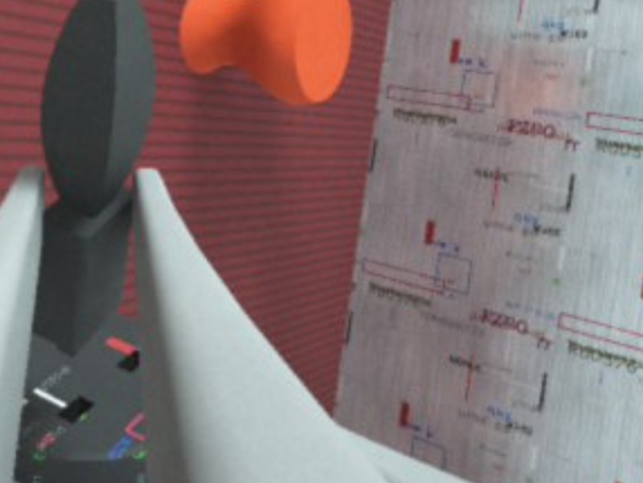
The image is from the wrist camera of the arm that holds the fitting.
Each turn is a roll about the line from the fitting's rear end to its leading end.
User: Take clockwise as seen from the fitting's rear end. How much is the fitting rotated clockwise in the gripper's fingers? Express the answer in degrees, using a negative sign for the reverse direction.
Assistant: +30
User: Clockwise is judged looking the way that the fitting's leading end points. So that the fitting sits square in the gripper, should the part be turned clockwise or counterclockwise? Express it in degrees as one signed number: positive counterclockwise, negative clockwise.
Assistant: +30
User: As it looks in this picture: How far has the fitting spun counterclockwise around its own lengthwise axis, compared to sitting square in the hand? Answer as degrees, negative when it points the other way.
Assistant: -30
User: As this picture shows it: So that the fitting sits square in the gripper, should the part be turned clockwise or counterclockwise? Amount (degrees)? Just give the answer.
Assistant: 30° counterclockwise
